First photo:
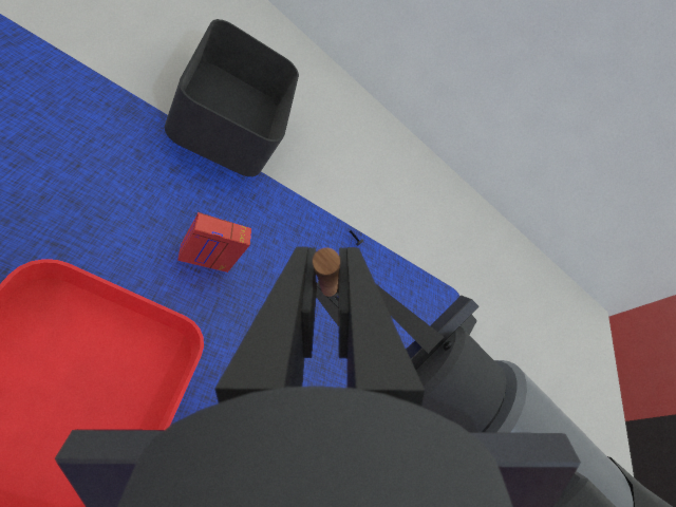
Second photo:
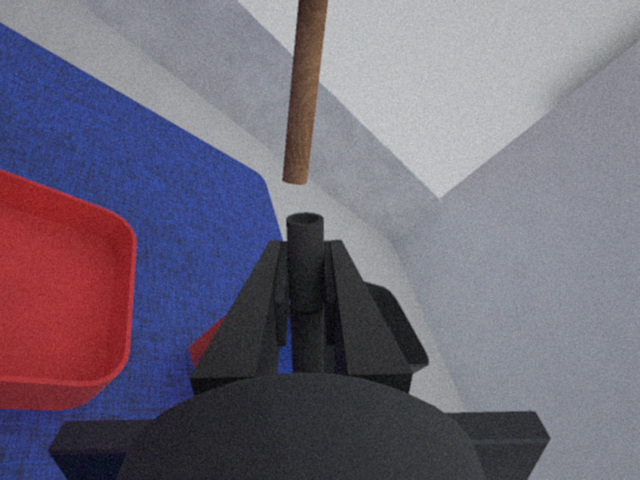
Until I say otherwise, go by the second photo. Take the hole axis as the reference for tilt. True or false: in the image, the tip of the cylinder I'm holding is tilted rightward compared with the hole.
False
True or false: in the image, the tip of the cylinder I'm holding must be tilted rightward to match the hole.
True
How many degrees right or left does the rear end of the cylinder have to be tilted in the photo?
8° left.
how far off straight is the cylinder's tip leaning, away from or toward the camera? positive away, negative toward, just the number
-2°
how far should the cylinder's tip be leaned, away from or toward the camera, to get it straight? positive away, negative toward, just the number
+2°
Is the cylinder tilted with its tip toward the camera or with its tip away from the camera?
It's tilted 2° with its tip toward the camera.
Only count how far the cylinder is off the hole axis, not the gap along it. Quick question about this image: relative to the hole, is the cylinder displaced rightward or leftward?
It's displaced leftward.
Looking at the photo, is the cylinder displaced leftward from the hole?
Yes
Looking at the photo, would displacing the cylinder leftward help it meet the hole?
No
